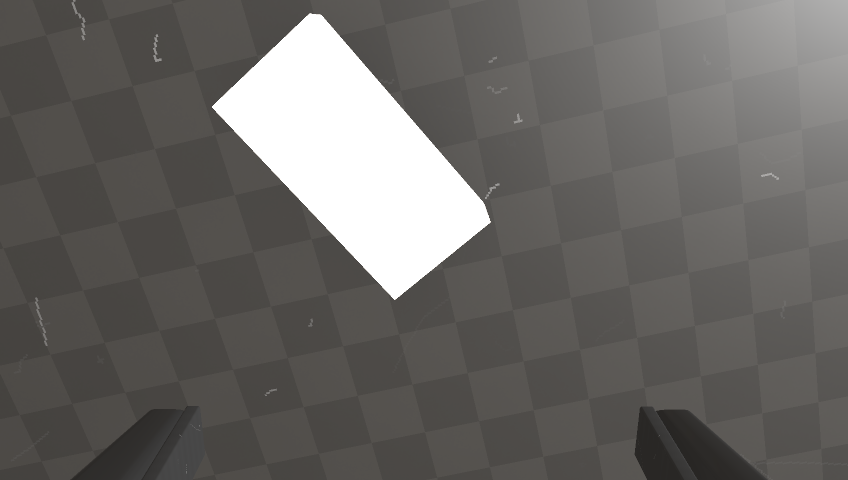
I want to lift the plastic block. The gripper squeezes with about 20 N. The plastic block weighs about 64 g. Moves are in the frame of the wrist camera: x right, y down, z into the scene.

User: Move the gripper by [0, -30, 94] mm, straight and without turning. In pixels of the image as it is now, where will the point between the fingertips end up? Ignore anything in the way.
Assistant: [420, 251]

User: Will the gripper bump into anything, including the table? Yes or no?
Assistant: No
